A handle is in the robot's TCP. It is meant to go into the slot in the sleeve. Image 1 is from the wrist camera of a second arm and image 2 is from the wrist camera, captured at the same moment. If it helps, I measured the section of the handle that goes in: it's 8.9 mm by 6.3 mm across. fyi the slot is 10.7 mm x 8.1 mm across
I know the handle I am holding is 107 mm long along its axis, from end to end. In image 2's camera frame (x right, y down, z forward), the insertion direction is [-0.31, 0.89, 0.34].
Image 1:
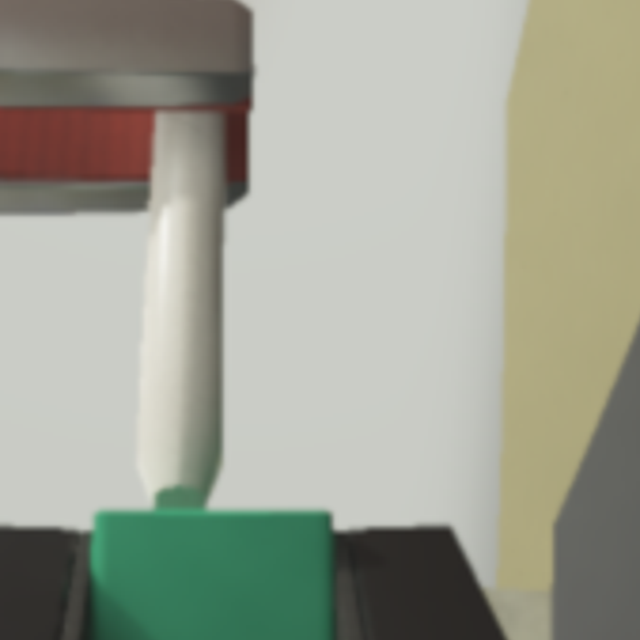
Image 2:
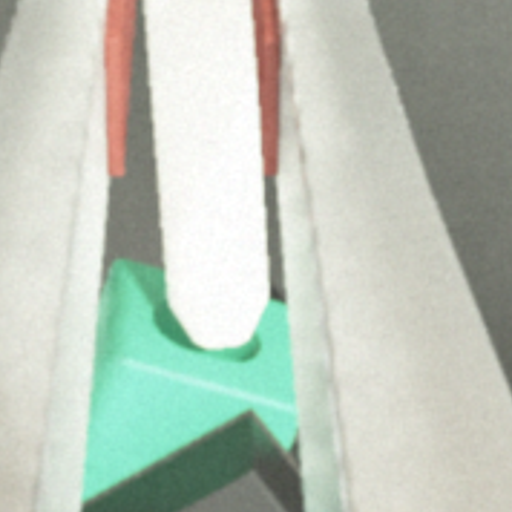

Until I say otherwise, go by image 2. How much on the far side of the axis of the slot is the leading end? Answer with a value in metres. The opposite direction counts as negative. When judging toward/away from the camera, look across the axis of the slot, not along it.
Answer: -0.0022
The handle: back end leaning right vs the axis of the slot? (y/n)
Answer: no
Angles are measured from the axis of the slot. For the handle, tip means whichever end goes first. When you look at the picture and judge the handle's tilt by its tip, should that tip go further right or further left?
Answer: The tip should go further left.
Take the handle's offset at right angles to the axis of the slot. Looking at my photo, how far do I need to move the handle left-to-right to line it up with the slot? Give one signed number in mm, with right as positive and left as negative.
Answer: -1.3 mm
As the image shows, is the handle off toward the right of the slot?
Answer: Yes
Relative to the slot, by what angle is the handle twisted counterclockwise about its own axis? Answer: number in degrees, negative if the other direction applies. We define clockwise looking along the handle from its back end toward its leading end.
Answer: 0.7
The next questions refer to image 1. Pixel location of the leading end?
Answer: (179, 503)
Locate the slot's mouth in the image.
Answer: (213, 526)
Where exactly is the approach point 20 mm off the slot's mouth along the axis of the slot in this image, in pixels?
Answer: (213, 272)
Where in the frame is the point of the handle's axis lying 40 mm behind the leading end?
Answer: (190, 122)
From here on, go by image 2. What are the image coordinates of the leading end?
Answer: (220, 333)
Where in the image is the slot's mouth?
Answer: (207, 329)
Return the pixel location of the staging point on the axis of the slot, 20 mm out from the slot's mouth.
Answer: (278, 148)
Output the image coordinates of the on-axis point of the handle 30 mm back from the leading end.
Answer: (199, 32)
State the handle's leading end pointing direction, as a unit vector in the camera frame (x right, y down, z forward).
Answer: [0.06, 0.94, 0.35]
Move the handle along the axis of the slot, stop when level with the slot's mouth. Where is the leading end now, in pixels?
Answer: (215, 348)
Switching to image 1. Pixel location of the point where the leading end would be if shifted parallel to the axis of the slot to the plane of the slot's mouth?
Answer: (178, 524)
